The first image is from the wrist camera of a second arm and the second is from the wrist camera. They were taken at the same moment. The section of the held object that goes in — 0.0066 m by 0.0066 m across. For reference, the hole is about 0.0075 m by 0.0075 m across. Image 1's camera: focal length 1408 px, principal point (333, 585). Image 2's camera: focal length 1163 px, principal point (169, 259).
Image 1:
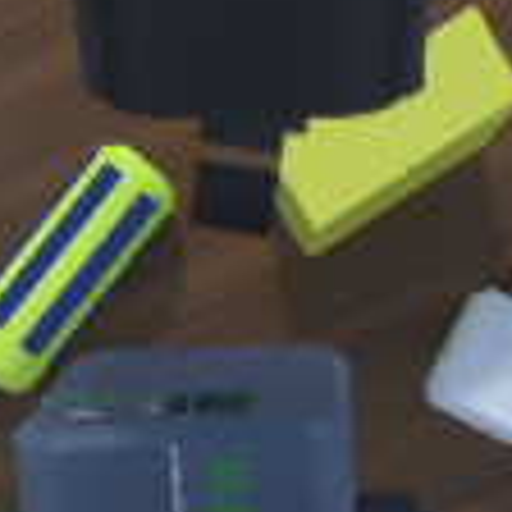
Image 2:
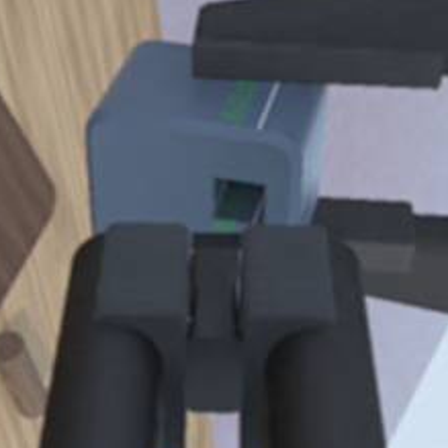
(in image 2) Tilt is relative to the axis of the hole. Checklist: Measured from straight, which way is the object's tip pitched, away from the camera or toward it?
The tip is pitched 15° away from the camera.
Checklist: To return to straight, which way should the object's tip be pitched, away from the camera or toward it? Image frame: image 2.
The tip should be pitched 15° toward the camera.
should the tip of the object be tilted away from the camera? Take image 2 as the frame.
no
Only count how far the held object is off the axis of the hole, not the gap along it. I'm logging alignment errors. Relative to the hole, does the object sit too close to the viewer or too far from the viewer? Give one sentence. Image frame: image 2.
It sits too close to the viewer.
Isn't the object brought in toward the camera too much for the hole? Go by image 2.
Yes
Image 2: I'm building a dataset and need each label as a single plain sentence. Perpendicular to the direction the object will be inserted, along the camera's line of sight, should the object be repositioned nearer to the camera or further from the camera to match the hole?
It should be repositioned further from the camera.
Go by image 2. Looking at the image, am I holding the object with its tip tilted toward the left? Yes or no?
Yes
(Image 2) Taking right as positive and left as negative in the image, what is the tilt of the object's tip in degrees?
-9°
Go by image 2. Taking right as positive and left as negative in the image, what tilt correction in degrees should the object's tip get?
9°
